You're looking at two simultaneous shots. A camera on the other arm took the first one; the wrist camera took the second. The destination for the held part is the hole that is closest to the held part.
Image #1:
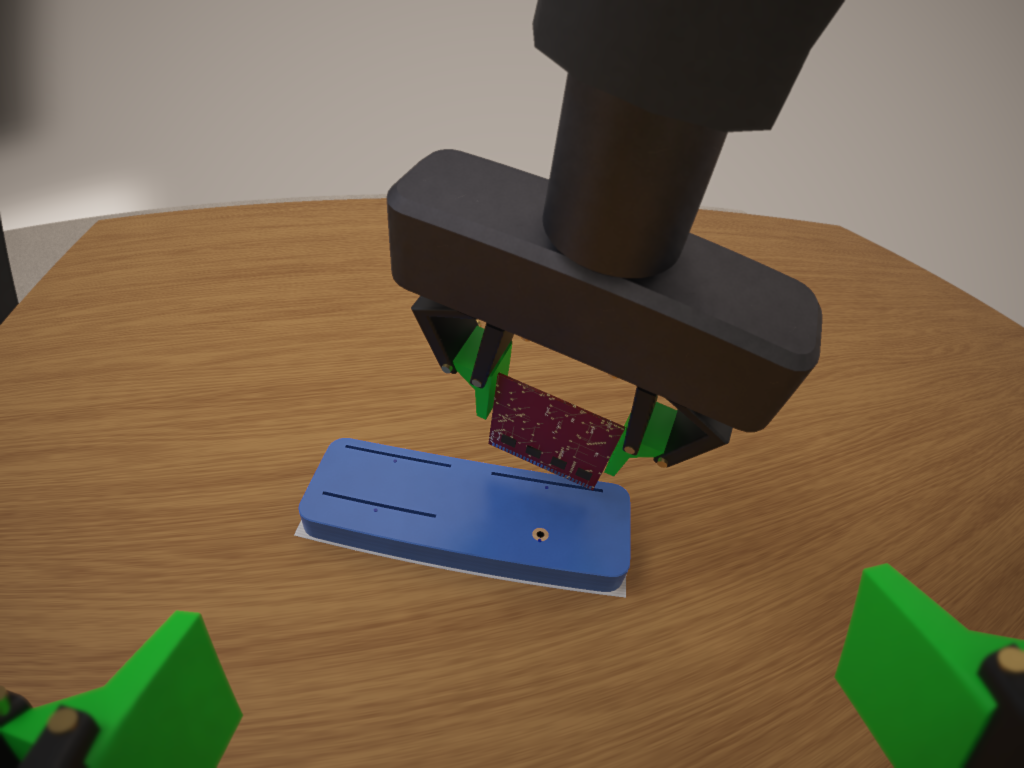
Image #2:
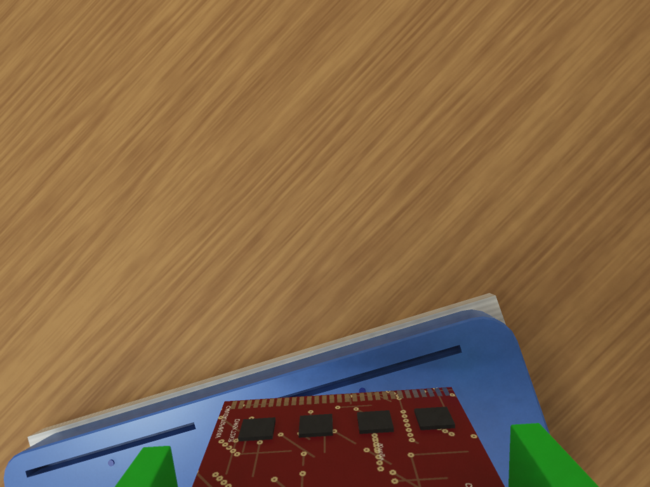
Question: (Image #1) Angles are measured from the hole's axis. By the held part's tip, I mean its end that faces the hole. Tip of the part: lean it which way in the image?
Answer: Right
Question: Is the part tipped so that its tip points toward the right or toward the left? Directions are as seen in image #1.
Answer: Its tip points toward the left.
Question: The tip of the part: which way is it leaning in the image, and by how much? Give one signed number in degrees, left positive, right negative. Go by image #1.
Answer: 3.4°
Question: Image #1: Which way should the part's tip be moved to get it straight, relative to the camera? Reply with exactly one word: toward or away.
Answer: toward
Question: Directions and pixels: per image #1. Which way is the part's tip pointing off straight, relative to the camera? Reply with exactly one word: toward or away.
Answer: away
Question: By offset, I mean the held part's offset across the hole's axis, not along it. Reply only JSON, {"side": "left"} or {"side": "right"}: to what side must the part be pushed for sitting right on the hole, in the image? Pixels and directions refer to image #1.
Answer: {"side": "right"}
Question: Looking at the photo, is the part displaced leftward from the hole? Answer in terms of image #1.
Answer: Yes
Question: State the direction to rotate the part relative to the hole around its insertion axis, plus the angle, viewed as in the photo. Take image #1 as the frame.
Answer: counterclockwise, 15.1°
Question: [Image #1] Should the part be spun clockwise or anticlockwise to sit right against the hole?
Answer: anticlockwise
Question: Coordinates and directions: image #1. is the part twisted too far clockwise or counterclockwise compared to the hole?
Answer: clockwise
